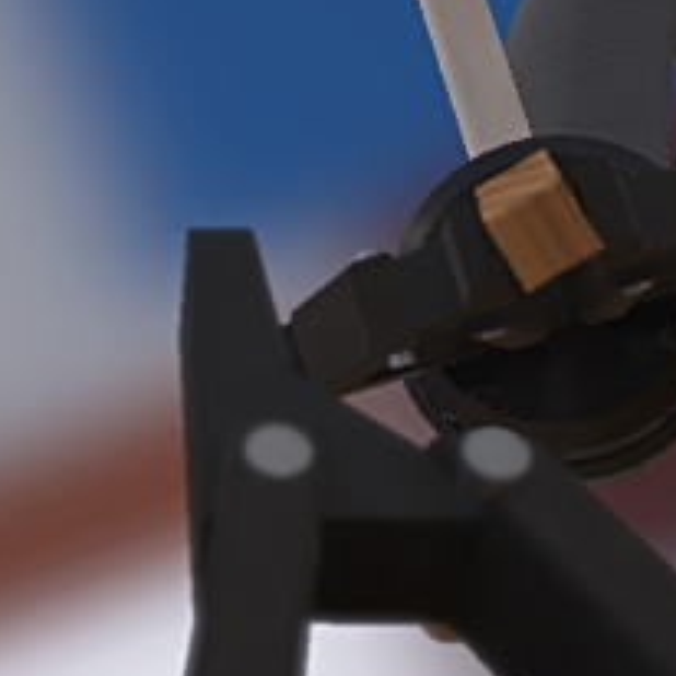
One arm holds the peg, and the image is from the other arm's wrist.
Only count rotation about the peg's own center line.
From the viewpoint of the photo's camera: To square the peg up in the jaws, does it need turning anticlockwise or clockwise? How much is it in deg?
13.1° clockwise
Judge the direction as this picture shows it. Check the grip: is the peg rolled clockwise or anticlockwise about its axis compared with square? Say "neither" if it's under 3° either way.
anticlockwise
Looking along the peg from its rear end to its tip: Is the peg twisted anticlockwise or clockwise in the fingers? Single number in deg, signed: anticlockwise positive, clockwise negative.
-13.1
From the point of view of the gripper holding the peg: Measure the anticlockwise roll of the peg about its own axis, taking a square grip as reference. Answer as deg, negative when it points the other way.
-13.1
